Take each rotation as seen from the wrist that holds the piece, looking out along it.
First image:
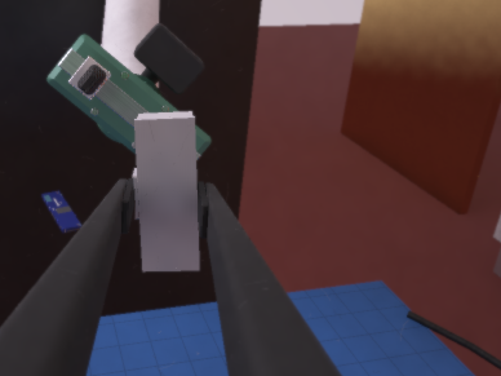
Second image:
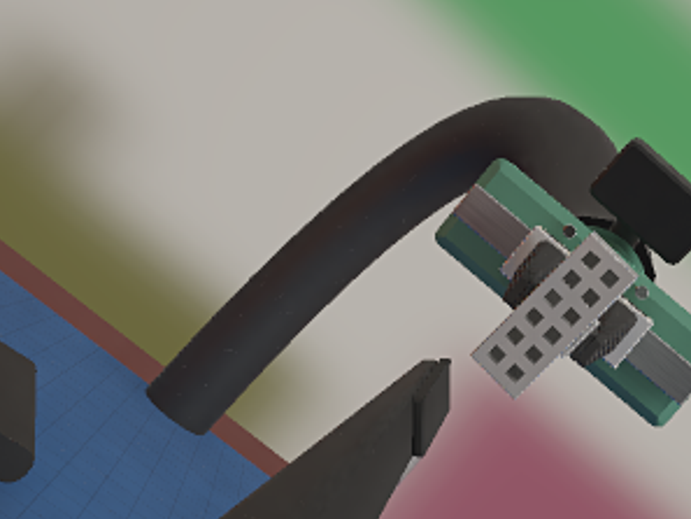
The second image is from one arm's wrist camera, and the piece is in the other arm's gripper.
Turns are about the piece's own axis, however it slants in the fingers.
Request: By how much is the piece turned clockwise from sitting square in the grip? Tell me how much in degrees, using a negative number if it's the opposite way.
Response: -5
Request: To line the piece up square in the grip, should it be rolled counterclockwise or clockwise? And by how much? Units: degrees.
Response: clockwise, 5°
